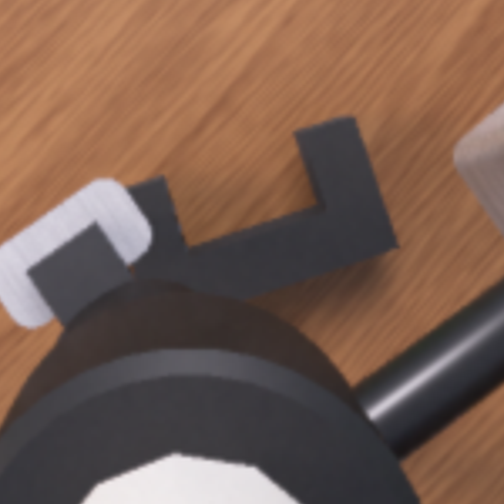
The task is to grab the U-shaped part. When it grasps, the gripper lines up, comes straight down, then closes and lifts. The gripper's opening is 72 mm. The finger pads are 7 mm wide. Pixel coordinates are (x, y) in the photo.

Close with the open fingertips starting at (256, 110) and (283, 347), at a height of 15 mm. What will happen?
It's held firmly, and lifts cleanly.
